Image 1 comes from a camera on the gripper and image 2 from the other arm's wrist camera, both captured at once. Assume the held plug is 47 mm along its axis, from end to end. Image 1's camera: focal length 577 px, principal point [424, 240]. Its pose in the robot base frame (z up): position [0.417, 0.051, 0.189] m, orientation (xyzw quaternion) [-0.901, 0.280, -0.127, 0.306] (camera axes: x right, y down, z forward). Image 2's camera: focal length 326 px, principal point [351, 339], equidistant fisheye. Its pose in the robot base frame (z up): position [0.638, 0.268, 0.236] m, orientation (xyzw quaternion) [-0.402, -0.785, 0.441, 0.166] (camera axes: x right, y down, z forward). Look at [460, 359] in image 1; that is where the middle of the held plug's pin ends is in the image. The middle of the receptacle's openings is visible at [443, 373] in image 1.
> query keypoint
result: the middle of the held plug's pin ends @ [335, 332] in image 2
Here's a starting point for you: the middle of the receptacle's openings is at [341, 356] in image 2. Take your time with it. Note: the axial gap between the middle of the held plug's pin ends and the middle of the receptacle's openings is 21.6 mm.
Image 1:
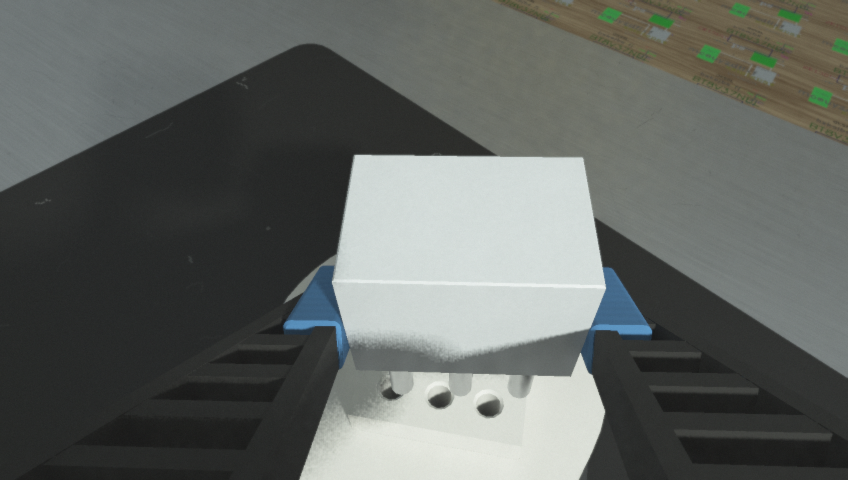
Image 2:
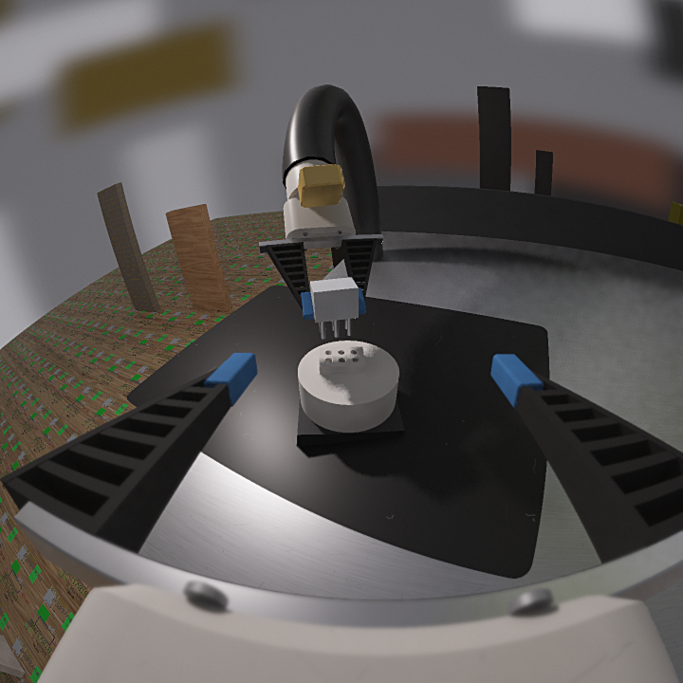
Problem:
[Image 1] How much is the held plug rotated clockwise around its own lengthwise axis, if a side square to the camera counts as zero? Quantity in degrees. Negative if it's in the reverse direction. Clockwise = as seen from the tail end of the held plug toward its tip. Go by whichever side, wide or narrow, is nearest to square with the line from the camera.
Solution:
-2

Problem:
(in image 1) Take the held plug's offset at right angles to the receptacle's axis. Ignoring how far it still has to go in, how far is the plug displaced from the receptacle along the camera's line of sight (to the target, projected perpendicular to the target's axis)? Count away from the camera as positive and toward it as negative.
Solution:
-8 mm

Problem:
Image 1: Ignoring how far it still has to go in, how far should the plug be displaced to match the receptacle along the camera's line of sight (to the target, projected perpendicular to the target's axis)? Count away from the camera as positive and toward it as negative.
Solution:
+8 mm

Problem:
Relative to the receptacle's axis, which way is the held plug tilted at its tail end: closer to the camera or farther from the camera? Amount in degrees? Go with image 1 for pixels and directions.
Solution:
2° closer

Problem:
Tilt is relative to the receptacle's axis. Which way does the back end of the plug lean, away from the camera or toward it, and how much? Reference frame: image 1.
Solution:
Toward the camera, 2 degrees.

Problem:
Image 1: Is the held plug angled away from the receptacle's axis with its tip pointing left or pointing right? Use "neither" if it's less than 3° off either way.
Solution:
neither

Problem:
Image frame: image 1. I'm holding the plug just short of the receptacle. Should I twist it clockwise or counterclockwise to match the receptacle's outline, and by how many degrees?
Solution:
Clockwise, 9 degrees.

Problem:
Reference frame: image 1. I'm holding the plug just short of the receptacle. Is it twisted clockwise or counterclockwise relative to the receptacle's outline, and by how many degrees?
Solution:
Counterclockwise, 9 degrees.
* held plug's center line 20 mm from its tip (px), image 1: [462, 310]
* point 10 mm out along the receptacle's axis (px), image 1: [442, 353]
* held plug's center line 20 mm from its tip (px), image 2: [334, 313]
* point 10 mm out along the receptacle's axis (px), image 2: [341, 347]
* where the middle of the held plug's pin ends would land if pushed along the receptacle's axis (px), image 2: [335, 351]
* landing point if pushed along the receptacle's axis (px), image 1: [460, 402]

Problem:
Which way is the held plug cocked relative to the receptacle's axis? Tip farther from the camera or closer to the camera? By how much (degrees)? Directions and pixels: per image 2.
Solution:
1° closer
